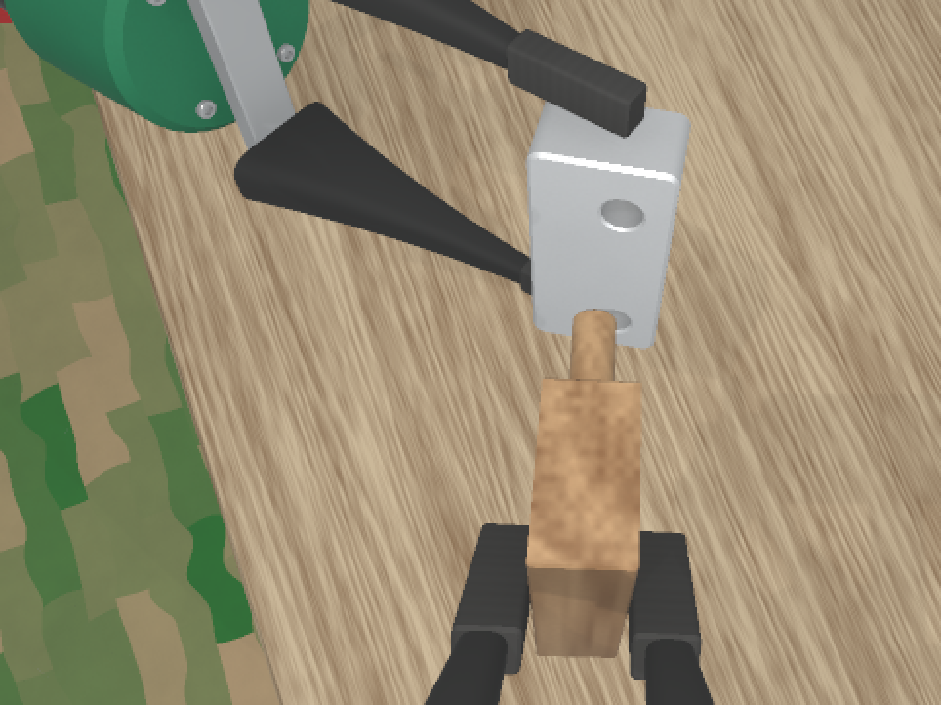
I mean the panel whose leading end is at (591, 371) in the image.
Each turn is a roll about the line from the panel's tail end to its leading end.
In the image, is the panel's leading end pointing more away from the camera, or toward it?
Away
